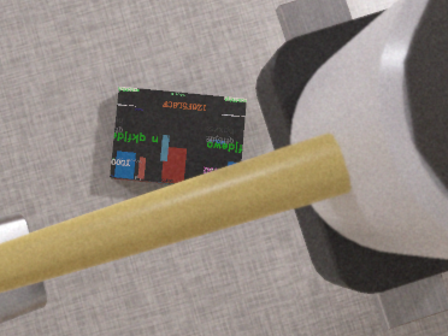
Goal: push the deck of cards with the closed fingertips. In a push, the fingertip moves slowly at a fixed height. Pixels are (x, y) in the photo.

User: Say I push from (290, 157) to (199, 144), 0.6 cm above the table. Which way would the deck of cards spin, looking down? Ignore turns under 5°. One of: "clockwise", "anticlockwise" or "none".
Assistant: none
